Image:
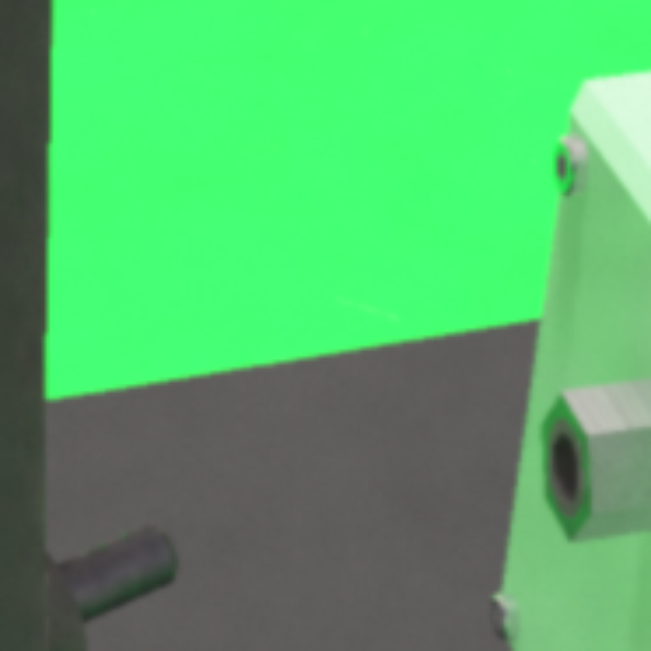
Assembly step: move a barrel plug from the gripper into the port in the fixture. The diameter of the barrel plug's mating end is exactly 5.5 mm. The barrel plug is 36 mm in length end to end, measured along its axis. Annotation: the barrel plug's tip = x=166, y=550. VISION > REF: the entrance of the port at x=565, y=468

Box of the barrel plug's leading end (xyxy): [155, 529, 178, 571]
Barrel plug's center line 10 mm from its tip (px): x=65, y=596
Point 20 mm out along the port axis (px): x=346, y=500
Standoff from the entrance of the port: 36.8 mm
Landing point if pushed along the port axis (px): x=578, y=489
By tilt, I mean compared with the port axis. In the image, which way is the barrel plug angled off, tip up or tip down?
Tip up
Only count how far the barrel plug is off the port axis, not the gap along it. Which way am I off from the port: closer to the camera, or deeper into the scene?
Closer to the camera.
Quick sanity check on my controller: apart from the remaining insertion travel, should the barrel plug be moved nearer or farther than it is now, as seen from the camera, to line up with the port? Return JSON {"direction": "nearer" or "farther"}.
{"direction": "farther"}
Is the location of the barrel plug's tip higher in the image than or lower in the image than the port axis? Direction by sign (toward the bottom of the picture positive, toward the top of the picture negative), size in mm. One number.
2.0
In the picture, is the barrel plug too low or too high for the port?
It's too low in the picture.
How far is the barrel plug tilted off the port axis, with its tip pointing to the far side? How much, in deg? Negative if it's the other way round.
12
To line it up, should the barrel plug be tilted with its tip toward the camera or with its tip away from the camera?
Tilt it 12° with its tip toward the camera.
